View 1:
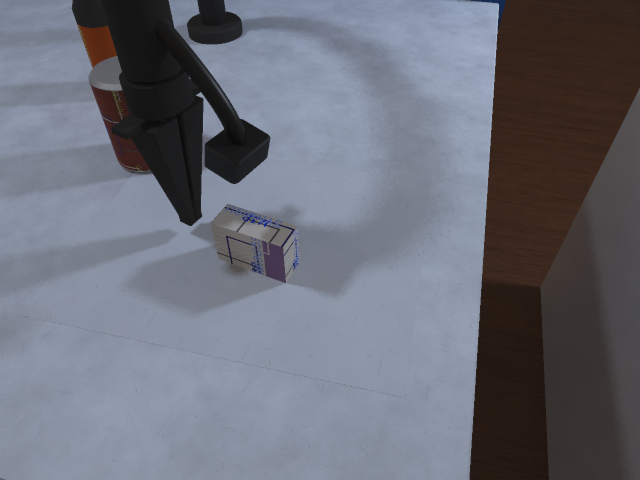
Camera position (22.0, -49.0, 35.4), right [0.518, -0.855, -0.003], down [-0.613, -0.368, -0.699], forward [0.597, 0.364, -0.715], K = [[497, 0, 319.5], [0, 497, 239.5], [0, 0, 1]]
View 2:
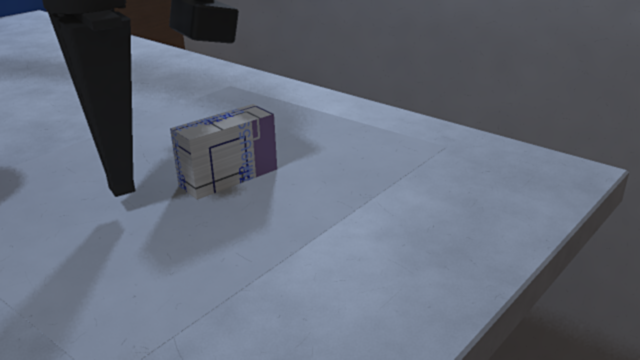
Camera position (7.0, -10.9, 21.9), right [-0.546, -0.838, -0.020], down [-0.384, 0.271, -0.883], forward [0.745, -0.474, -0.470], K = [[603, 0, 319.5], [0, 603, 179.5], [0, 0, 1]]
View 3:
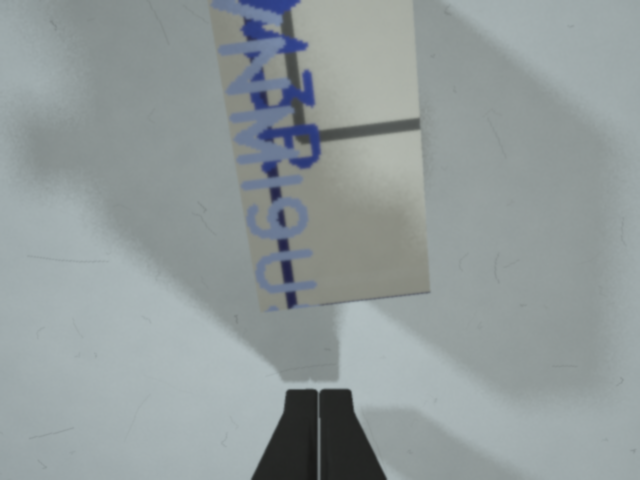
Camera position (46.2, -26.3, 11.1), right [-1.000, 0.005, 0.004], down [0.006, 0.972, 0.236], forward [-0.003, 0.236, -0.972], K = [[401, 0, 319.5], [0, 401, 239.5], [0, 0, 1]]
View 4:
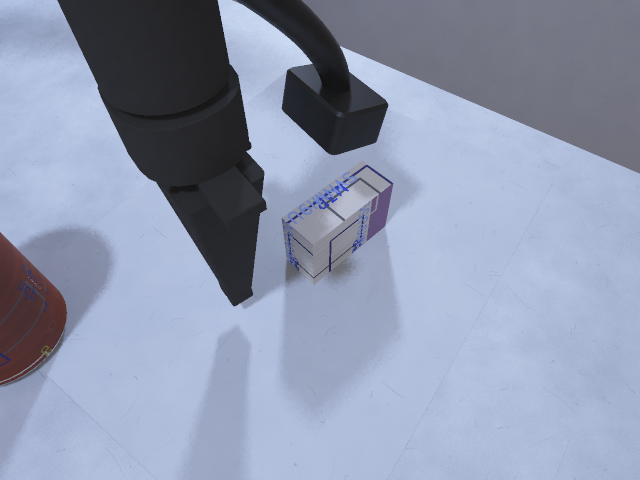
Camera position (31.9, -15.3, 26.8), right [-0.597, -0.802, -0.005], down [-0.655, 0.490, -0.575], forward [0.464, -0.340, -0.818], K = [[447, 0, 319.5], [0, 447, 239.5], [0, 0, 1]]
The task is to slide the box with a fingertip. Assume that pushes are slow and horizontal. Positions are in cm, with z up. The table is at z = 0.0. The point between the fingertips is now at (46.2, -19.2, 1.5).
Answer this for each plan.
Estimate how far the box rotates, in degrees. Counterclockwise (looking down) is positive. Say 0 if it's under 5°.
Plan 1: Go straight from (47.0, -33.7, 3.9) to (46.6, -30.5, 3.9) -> 0
